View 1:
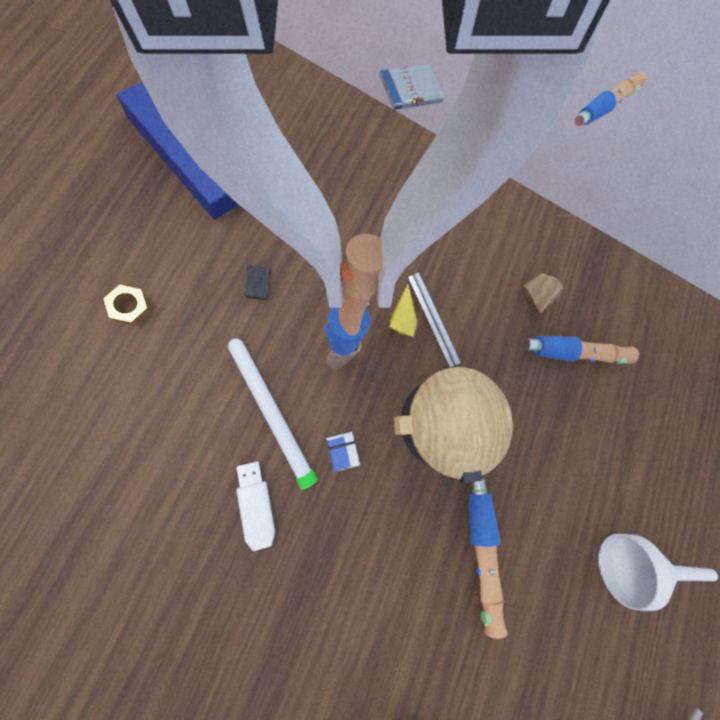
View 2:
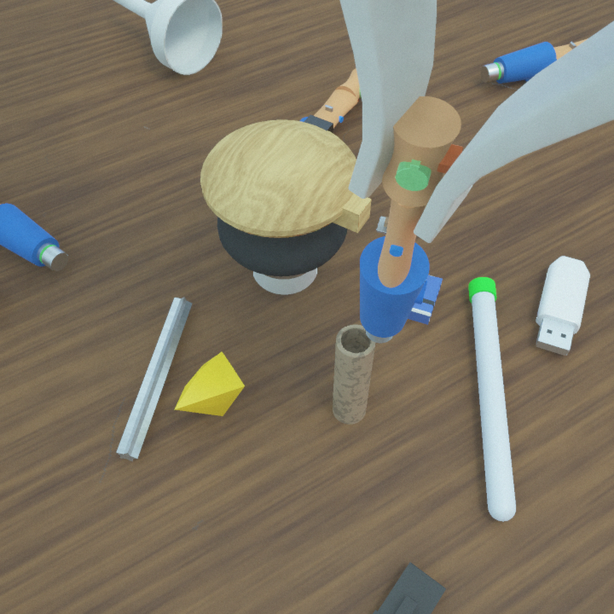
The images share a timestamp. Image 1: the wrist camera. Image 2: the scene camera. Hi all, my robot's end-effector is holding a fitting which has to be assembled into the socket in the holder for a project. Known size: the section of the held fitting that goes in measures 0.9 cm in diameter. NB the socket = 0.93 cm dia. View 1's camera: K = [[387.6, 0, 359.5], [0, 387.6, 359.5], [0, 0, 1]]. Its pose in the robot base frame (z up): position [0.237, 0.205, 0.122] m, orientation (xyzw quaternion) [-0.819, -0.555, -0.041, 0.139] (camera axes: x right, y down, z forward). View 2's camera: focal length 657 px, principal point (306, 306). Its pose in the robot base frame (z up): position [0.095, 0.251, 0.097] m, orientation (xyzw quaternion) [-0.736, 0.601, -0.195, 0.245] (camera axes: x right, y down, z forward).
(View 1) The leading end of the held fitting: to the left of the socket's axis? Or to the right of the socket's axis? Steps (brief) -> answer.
Bottom at (341, 348), socket at (350, 343)
Gap along the axis ≈ 5.2 mm
Pushed straight in, it lands at (339, 350)
Its miss has a component of 10.8 px left
Scale that way ≈ 1.87 px/mm
Offset = 10.8 / 1.87 = 5.8 mm
Answer: left
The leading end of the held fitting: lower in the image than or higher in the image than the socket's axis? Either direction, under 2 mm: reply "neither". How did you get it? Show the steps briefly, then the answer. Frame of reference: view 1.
Bottom at (341, 348), socket at (350, 343)
Gap along the axis ≈ 5.2 mm
Pushed straight in, it lands at (339, 350)
Its miss has a component of 7.5 px toward the bottom of the picture
Scale that way ≈ 1.85 px/mm
Offset = 7.5 / 1.85 = 4.1 mm
Answer: lower
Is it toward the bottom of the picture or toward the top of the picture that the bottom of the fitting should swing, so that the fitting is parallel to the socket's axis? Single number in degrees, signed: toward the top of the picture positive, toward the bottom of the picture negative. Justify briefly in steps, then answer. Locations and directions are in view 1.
Bottom at (341, 348)
50 mm back along its center line: (352, 307)
If it were straight, that would be at (363, 321)
The difference has a component of 13.8 px toward the top of the picture
At about 2.47 px/mm, that's 13.8 / 2.47 = 5.6 mm
Its rear end leans asin(5.6 / 50) = 6° that way, so its bottom points toward the bottom of the picture
Answer: 6
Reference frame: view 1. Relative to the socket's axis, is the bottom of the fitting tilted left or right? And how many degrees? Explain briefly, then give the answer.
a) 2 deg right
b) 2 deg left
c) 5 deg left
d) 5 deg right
Bottom at (341, 348)
50 mm back along its center line: (352, 307)
If it were straight, that would be at (363, 321)
The difference has a component of 10.9 px left
At about 2.51 px/mm, that's 10.9 / 2.51 = 4.3 mm
Its rear end leans asin(4.3 / 50) = 5° that way, so its bottom points right
Answer: d
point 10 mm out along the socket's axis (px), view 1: (354, 339)
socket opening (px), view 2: (355, 340)
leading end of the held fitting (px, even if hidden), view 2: (379, 330)
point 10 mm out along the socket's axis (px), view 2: (357, 321)
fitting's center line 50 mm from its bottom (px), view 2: (400, 237)
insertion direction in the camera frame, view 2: [0.01, 0.59, 0.80]
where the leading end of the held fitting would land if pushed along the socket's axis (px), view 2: (378, 339)
